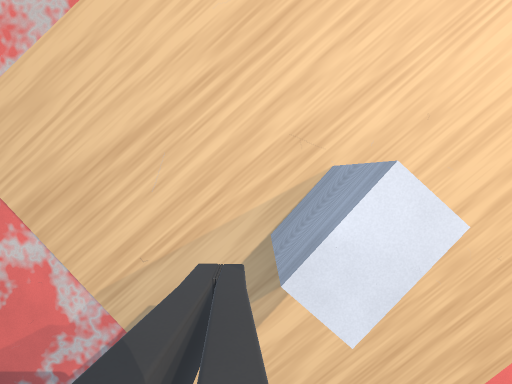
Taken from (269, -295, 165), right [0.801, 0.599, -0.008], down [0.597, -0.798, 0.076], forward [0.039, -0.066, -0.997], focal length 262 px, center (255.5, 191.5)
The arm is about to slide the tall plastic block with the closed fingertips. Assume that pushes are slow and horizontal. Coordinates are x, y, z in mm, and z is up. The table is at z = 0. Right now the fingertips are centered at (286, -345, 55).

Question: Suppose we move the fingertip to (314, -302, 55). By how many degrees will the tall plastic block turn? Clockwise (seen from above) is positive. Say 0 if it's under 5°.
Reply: 0

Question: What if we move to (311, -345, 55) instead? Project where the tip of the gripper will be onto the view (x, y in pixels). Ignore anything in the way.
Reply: (265, 321)

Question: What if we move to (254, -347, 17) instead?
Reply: (182, 229)
